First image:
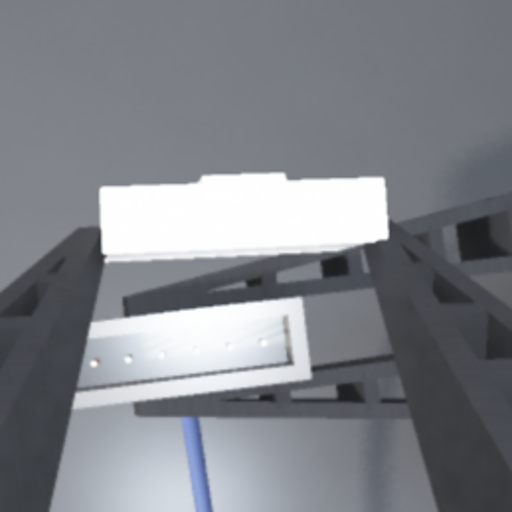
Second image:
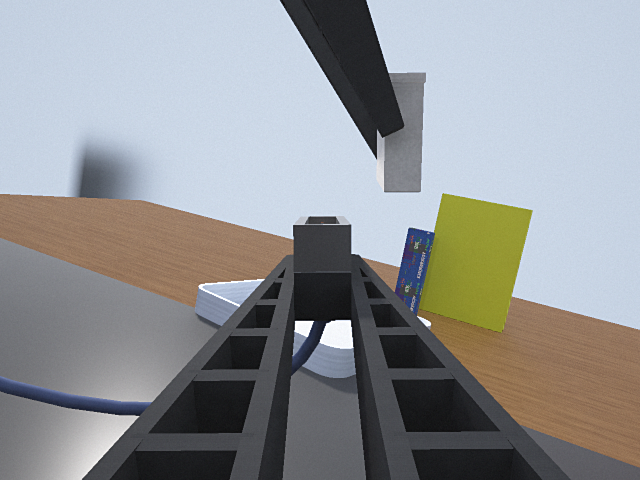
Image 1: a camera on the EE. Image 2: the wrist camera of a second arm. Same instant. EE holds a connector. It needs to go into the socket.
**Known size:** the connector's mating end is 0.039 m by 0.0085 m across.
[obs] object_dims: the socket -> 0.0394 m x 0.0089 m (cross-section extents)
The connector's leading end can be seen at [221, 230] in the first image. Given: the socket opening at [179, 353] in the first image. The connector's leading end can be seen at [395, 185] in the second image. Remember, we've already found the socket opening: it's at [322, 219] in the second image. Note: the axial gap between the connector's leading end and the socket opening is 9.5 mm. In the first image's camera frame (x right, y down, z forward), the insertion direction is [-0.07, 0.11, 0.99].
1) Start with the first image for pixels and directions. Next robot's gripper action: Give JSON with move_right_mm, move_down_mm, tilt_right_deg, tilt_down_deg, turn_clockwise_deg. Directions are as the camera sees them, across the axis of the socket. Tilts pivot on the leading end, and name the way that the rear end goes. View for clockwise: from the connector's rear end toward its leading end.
{"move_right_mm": -6.8, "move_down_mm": 20.7, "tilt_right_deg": -5, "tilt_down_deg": 1, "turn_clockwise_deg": -4}
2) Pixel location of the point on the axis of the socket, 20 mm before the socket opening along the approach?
[180, 360]
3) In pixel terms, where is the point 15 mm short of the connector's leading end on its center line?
[235, 222]
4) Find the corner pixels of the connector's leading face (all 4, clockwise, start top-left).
[102, 210], [333, 201], [336, 250], [104, 261]
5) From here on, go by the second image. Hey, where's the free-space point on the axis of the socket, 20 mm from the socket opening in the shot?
[321, 149]
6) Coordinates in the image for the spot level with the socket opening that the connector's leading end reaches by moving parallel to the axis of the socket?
[395, 221]
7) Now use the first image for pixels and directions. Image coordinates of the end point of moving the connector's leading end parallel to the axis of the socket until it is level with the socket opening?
[218, 234]
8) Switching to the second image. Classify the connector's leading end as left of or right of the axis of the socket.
right
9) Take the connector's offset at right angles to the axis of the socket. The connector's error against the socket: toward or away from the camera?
Toward
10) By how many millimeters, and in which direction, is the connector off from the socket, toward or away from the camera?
8 mm toward the camera
